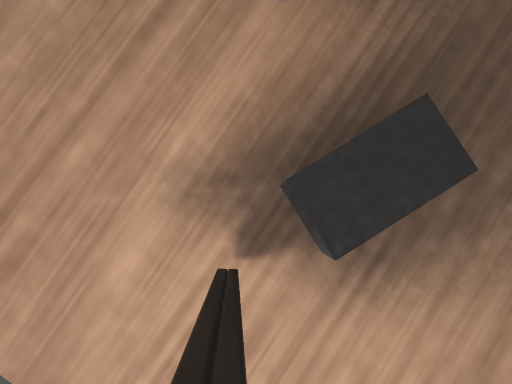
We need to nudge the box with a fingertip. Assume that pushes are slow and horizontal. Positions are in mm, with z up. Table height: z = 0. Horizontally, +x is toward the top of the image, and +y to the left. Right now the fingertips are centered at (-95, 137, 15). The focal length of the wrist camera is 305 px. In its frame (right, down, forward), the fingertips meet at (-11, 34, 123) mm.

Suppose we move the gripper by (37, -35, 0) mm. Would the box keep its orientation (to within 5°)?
No.

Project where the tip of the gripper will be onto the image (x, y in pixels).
(313, 184)
